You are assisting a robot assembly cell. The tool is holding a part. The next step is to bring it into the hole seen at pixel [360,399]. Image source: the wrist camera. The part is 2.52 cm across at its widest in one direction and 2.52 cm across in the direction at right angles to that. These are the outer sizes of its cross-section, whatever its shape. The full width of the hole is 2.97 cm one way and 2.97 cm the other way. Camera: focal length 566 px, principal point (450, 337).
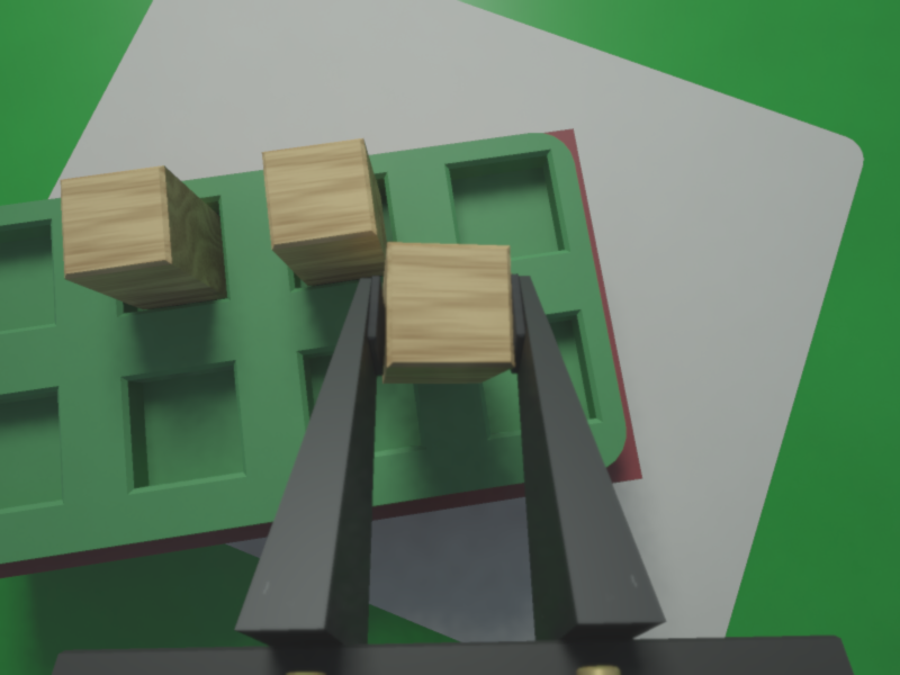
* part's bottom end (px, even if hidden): (431, 335)
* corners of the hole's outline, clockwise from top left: (301, 354), (406, 339), (421, 445), (313, 461)
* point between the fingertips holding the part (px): (445, 295)
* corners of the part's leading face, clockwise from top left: (386, 291), (473, 293), (476, 379), (386, 380)
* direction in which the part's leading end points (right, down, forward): [-0.14, 0.17, 0.98]
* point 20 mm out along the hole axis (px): (347, 395)

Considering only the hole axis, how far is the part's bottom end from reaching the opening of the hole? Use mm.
Unclear from nearly end-on: probably 6 to 23 mm. A look from the side would help.
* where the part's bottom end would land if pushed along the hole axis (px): (432, 341)

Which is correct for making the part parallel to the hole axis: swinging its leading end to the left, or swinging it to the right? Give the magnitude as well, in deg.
8° right

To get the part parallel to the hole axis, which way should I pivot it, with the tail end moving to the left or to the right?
left

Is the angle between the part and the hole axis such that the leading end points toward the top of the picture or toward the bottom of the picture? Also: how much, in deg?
1° down

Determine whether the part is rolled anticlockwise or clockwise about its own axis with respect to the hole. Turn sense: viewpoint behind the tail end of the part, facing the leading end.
clockwise

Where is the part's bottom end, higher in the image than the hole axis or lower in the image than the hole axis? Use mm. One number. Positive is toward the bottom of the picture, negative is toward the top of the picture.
-16

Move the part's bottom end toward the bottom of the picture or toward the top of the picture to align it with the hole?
down
